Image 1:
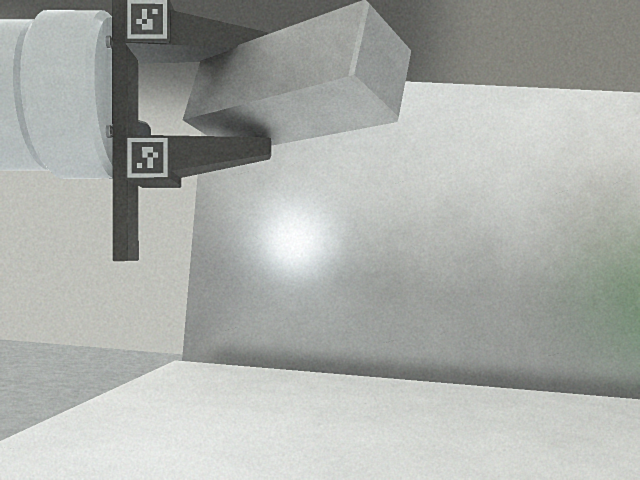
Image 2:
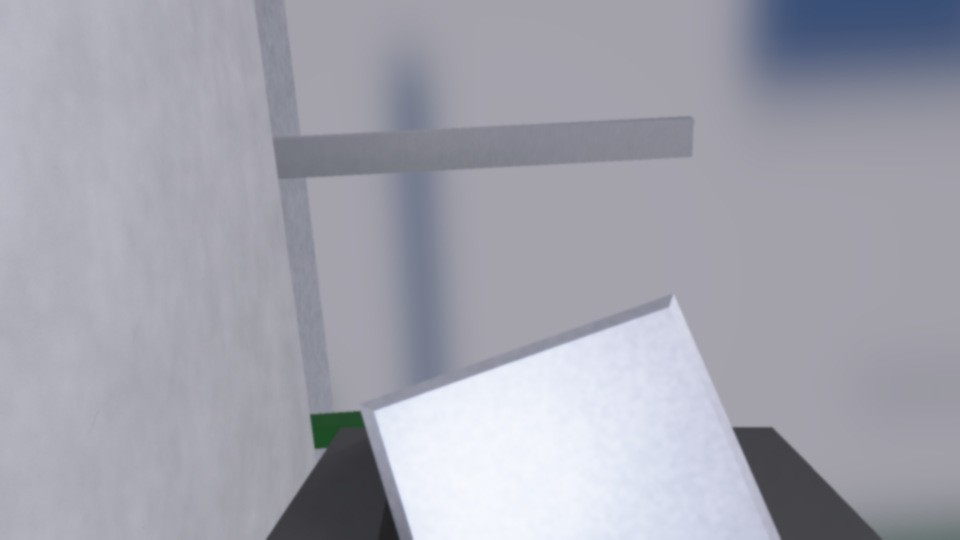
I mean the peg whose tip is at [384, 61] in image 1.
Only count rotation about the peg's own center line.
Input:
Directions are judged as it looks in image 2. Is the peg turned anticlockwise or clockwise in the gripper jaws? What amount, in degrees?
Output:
19.4° anticlockwise

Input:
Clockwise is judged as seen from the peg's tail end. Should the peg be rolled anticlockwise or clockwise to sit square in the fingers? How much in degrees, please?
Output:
19.4° clockwise

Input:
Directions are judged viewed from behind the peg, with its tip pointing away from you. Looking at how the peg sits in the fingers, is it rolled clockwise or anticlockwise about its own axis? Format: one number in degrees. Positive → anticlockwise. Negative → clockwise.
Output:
19.4
